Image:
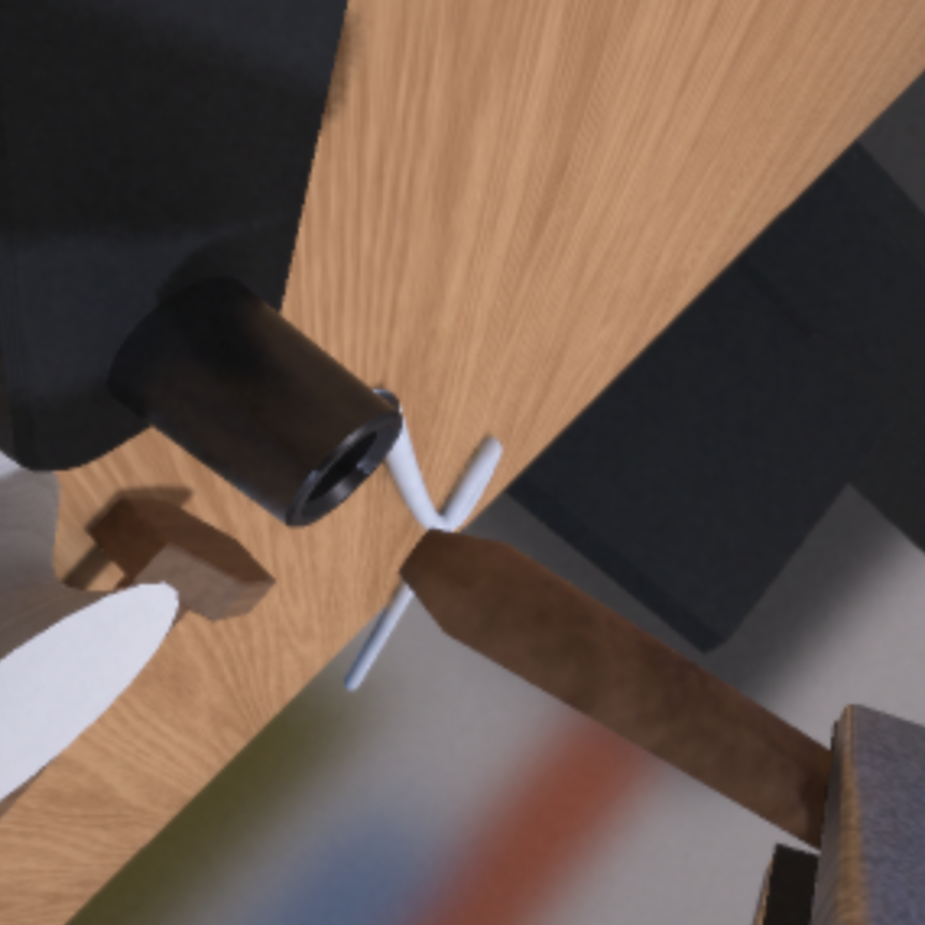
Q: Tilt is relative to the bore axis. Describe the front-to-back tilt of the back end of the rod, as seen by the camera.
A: Leaning away from the camera
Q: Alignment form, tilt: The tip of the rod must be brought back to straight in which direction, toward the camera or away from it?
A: The tip must be brought back 5° away from the camera.
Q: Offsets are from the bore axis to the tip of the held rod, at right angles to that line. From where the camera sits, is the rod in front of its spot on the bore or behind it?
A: in front
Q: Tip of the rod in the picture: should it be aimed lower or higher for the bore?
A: higher
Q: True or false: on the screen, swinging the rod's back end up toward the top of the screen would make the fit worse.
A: True
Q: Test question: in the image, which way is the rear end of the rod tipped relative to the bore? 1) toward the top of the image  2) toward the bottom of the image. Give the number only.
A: 1
